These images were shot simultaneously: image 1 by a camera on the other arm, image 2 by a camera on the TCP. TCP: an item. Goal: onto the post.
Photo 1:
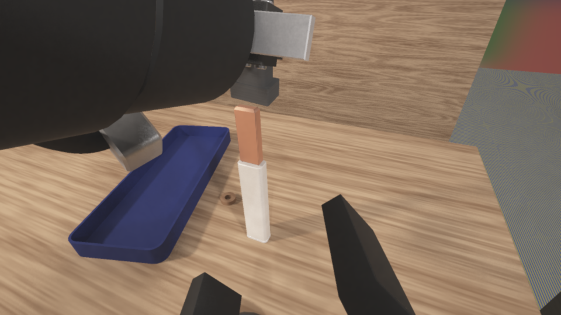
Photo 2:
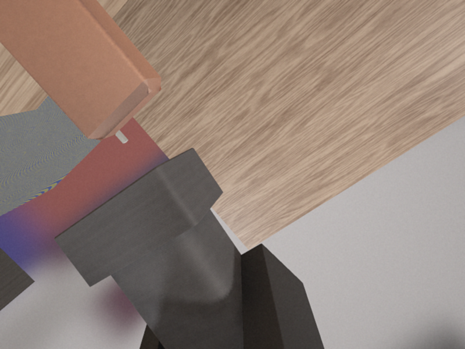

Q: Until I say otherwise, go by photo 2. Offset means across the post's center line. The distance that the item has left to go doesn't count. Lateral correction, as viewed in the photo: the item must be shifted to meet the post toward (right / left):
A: Right
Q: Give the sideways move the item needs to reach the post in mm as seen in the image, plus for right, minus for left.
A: +11.2 mm
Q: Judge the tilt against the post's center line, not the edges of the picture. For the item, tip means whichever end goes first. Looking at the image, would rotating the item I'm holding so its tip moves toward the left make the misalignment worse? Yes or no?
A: No
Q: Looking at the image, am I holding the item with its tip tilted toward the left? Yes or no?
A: No
